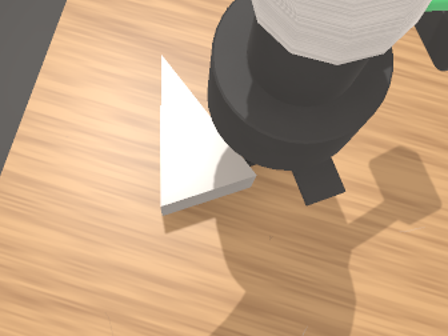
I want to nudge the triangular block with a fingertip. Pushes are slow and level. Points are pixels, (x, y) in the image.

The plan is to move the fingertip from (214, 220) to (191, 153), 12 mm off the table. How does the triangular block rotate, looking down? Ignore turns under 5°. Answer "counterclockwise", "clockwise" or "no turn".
no turn
